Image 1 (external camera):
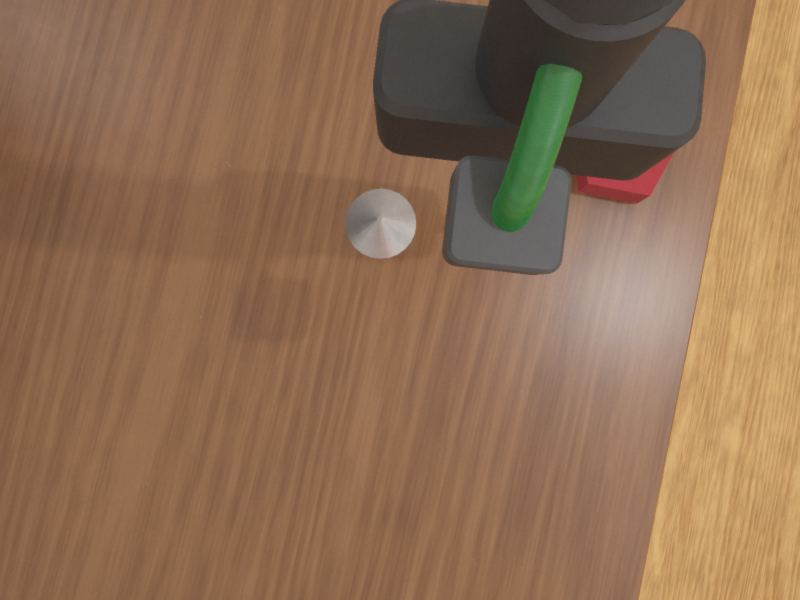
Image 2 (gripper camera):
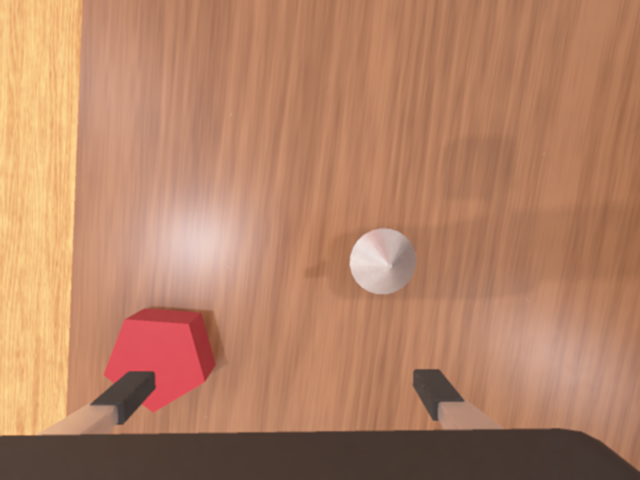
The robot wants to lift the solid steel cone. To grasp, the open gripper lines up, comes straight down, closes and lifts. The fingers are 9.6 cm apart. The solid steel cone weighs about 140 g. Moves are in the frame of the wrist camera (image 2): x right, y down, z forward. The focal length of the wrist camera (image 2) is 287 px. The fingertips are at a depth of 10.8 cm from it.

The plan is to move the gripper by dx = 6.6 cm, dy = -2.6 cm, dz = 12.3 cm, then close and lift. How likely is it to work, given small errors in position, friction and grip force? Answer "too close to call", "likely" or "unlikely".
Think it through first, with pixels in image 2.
Open fingertips: [326, 272] and [445, 272]
Their height above the table: 1.2 cm
Way in: clear.
The fingers overlap it by 0.6 cm from their tips.
They meet a corner or a slope.
That's too steep for friction to hold.
Answer: unlikely
